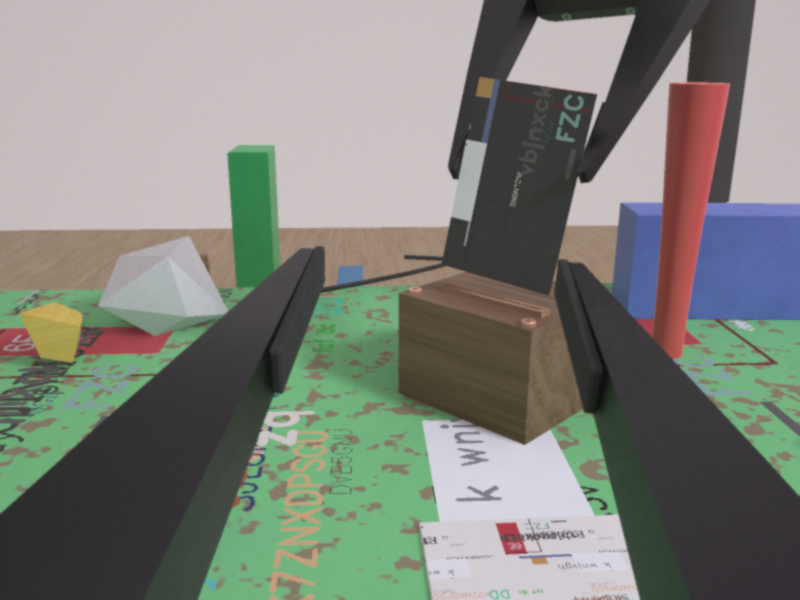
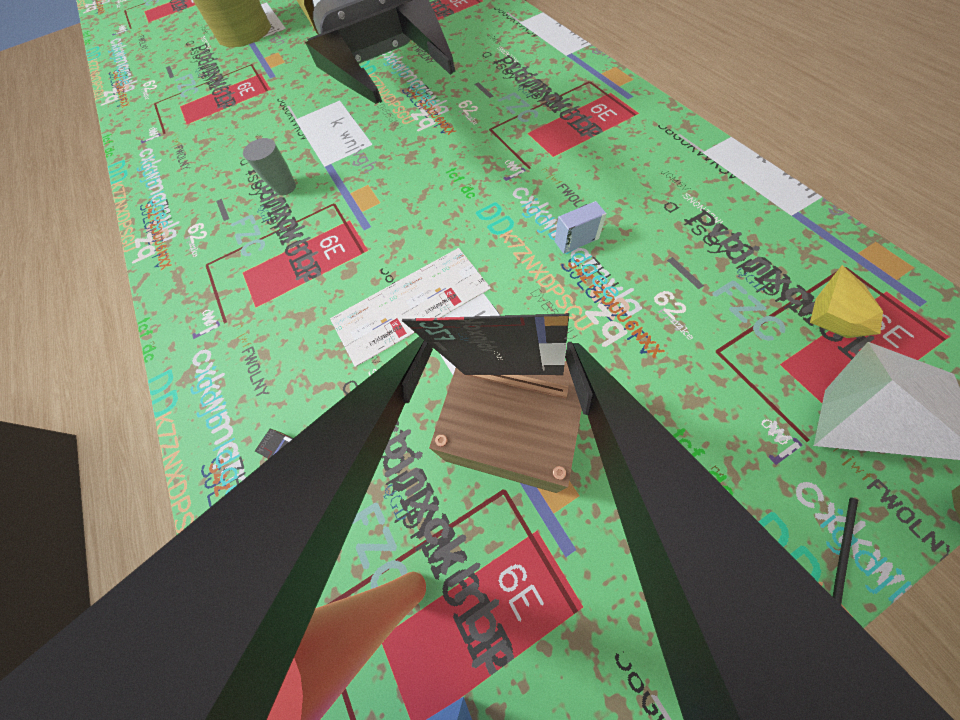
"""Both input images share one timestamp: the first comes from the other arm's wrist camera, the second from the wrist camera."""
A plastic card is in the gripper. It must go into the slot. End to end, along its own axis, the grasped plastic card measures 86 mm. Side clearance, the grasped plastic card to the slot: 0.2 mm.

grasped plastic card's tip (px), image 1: [493, 279]
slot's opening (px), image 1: [489, 296]
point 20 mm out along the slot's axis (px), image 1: [491, 253]
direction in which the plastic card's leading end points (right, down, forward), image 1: [-0.18, 0.96, 0.23]
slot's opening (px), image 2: [514, 379]
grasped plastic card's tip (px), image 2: [512, 374]
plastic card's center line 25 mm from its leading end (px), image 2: [506, 363]
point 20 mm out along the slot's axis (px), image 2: [515, 365]
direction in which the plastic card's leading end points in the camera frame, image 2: [0.20, 0.25, 0.95]
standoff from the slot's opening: 8.0 mm
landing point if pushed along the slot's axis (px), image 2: [512, 379]
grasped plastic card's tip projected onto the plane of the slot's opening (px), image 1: [492, 296]

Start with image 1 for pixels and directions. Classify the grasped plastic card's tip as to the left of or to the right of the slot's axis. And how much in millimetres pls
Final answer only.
1.2 mm right

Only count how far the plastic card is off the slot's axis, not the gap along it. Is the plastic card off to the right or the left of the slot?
It's off to the right.

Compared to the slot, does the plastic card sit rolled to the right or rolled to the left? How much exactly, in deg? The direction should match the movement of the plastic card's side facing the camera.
12 degrees right

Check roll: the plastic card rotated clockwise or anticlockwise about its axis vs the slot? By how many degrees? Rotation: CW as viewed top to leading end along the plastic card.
12 degrees anticlockwise

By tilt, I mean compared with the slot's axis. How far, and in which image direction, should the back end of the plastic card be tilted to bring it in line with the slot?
10° to the left

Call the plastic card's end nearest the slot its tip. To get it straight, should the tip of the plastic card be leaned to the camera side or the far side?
Lean it 6° to the far side.

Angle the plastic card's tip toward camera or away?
away

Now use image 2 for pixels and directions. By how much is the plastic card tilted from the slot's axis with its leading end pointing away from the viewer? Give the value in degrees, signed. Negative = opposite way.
9

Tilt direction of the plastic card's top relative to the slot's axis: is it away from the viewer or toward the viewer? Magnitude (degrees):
9 degrees toward
